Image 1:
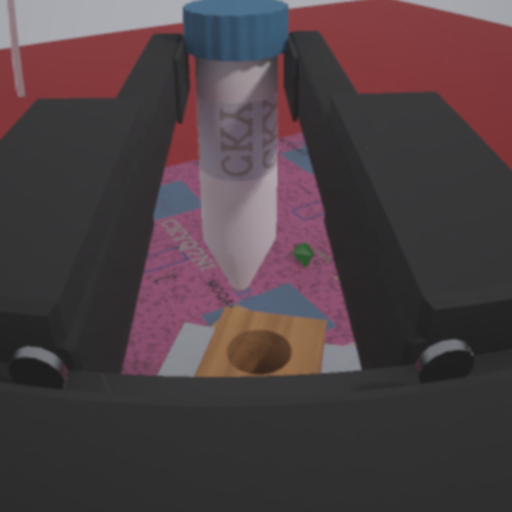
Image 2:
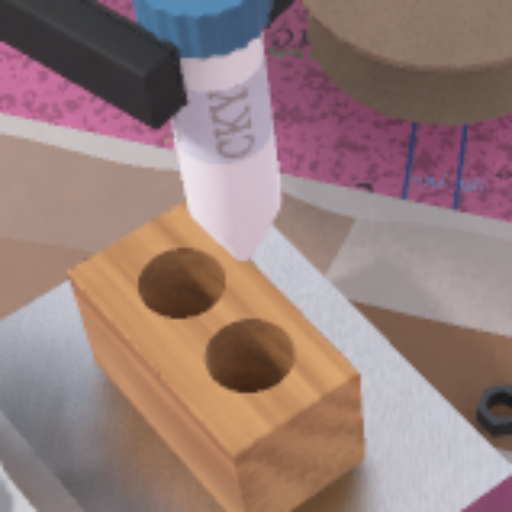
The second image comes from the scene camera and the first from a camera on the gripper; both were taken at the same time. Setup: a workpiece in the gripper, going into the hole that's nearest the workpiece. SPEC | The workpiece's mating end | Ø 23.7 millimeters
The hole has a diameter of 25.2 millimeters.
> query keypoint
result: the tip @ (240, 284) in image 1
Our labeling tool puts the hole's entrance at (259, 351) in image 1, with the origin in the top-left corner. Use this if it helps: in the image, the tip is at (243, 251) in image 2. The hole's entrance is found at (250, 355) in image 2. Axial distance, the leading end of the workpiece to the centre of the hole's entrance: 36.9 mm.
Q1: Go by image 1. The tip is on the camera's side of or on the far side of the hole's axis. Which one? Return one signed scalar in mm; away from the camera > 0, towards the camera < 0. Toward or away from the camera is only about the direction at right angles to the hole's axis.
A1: -3.1
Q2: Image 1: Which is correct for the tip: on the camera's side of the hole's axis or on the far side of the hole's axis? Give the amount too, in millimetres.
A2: 3.1 mm to the camera's side
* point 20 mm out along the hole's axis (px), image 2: (242, 312)
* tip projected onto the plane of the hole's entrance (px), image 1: (241, 357)
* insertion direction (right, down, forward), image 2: [-0.03, 0.49, 0.87]
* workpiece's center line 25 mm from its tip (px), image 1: (239, 224)
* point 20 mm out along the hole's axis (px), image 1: (259, 314)
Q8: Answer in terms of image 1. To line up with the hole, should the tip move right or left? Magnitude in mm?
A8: 6.8 mm right
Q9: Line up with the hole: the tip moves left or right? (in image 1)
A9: right
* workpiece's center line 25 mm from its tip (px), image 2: (233, 188)
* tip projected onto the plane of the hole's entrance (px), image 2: (256, 334)
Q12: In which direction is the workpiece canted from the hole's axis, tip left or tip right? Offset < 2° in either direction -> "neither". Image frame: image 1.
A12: neither
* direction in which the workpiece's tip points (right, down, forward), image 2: [-0.03, 0.49, 0.87]
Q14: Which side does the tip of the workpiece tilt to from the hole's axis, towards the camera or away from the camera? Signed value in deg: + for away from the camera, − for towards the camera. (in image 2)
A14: 0
